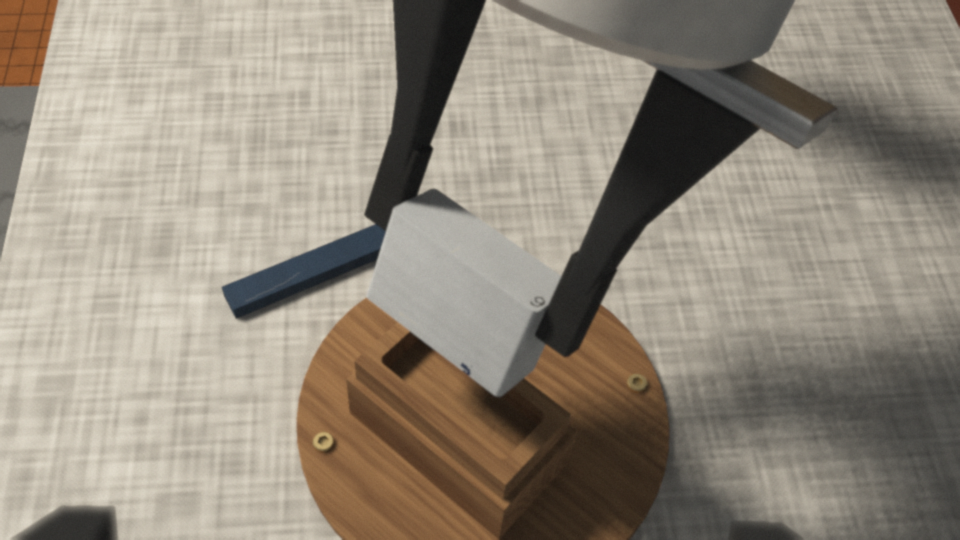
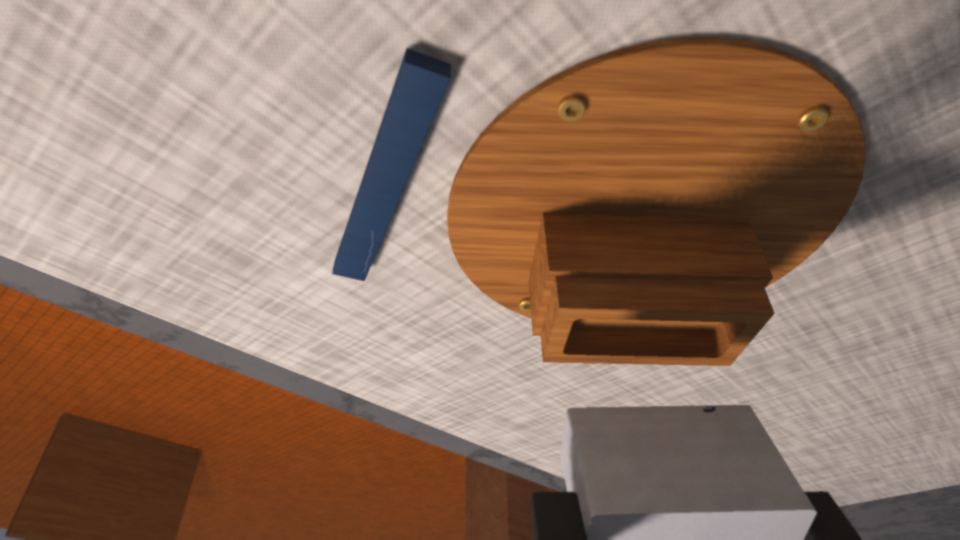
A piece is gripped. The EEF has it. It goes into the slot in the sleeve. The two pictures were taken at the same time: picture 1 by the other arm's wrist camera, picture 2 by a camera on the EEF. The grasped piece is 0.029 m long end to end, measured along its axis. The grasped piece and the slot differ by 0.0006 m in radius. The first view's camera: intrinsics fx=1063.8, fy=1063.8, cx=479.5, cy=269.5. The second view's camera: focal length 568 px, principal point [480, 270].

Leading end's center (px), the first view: [449, 332]
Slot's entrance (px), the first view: [461, 387]
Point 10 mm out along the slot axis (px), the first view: [463, 369]
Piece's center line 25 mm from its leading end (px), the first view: [478, 258]
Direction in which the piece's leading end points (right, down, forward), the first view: [-0.29, 0.75, 0.59]
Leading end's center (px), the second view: [653, 432]
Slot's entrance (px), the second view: [651, 339]
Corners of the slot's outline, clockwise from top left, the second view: [574, 318], [749, 322], [720, 358], [561, 354]
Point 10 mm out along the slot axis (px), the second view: [659, 372]
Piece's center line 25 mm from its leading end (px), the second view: [690, 523]
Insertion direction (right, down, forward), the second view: [-0.01, -0.79, 0.61]
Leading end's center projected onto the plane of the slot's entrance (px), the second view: [635, 341]
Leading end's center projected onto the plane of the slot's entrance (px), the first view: [447, 381]
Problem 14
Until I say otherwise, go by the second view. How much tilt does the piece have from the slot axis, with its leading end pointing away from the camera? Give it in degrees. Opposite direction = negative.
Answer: 19.7
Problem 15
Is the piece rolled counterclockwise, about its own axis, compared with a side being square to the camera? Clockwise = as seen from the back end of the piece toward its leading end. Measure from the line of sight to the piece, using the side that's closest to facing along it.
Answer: No
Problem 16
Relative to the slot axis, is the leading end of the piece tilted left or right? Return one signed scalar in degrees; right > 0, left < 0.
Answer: -8.4
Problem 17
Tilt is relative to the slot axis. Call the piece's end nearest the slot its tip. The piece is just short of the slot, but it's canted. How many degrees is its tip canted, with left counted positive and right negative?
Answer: +8.4°
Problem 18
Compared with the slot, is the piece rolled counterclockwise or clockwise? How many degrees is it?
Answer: Counterclockwise, 1.7°
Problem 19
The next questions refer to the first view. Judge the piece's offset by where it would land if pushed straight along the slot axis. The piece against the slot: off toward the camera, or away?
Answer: away
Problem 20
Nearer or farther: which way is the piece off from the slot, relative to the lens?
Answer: Farther
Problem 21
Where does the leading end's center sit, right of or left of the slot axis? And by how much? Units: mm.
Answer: Left, 4.1 mm
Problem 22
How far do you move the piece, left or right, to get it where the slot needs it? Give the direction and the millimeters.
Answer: 4.1 mm right
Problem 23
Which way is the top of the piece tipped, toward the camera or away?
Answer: away
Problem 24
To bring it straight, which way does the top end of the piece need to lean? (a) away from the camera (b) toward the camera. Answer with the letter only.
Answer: b
